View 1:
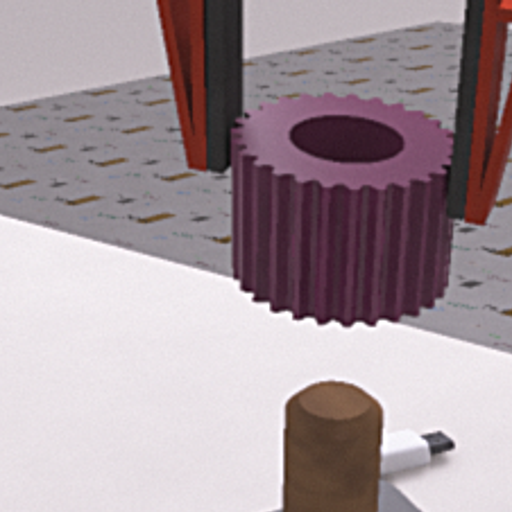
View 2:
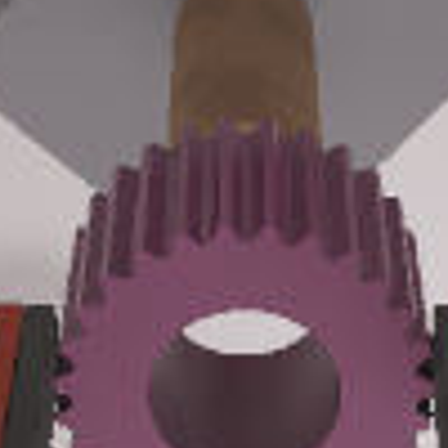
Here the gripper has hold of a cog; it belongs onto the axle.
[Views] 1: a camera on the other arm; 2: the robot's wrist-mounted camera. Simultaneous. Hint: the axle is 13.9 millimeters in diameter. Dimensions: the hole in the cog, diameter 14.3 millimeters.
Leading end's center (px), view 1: (340, 273)
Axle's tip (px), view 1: (335, 399)
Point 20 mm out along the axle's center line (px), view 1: (340, 270)
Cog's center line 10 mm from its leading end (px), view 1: (344, 202)
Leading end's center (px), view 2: (244, 277)
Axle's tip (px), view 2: (244, 173)
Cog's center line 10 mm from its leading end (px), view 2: (244, 338)
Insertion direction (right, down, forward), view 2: [0.00, -0.50, 0.87]
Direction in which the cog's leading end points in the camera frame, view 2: [0.00, -0.50, 0.87]
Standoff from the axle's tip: 19.7 mm
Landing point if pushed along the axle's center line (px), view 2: (244, 172)
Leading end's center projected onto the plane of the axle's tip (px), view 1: (335, 400)
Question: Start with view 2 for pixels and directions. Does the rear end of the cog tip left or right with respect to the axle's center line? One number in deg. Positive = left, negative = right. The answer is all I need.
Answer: 0
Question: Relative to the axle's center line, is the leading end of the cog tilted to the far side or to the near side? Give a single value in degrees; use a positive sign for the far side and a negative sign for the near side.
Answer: 0
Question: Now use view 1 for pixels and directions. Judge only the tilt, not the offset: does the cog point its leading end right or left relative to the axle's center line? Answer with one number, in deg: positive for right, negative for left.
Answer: 0
